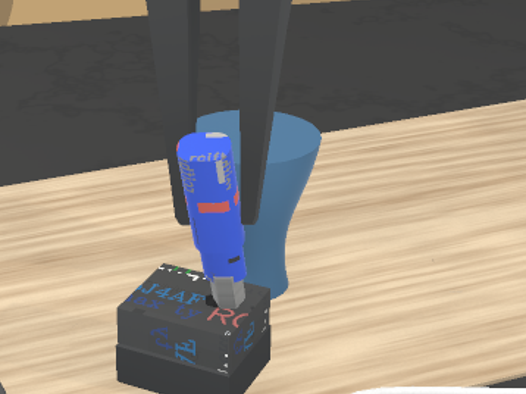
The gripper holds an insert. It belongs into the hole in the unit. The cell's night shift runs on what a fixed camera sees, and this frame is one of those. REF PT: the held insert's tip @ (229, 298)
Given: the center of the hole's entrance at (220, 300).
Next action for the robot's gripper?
Tilt the insert's tail end 7° to the right and 19° further from the camera, pivoting on its tip. Roll it 18° clockwise, as seen from its tail end. Shift the insert 2.8 mm to the left and 2.4 mm further from the camera. Then slide it straight in.
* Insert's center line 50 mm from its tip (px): (210, 183)
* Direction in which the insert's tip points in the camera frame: [0.18, 0.71, 0.68]
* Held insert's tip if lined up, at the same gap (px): (220, 294)
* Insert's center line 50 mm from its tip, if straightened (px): (231, 150)
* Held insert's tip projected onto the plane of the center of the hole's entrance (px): (229, 304)
